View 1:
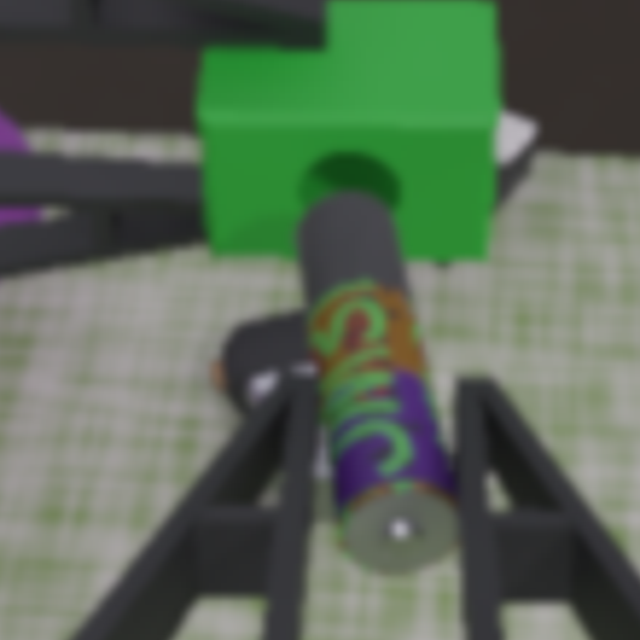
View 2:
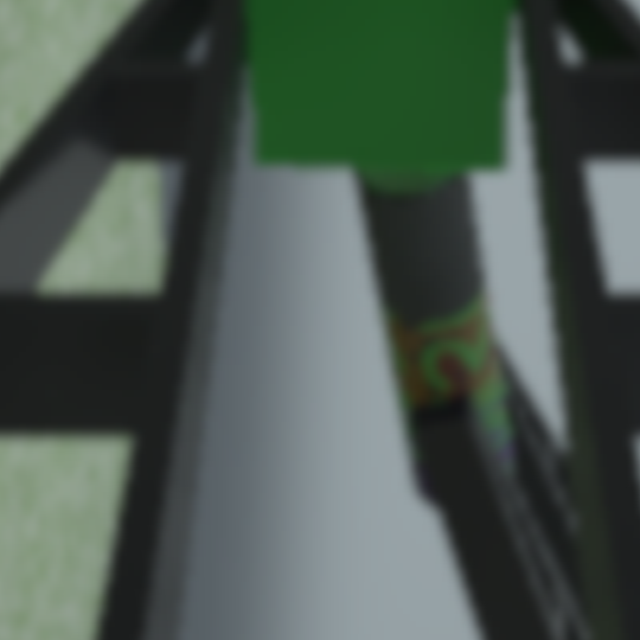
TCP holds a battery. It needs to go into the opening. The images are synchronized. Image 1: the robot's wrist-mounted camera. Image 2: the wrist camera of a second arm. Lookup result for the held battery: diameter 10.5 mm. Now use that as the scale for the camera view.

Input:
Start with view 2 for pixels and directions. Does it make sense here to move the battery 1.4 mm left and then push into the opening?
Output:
Not yet. Swing the battery's back end 8° left and 7° toward the camera, pivoting on its tip. Then make that move, and guide it straight in.
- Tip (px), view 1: (345, 234)
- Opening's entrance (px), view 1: (349, 192)
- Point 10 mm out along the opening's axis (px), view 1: (347, 256)
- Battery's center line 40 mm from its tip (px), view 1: (395, 500)
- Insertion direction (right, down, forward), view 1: [0.03, -0.76, 0.65]
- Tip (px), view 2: (409, 156)
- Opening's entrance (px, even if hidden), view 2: (394, 75)
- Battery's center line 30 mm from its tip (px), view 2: (447, 384)
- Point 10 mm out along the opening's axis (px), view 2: (393, 171)
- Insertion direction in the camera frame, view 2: [0.00, -0.88, -0.48]
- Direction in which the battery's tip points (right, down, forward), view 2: [-0.13, -0.80, -0.58]
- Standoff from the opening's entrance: 8.3 mm
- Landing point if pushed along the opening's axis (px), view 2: (410, 77)
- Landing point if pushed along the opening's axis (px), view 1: (347, 181)
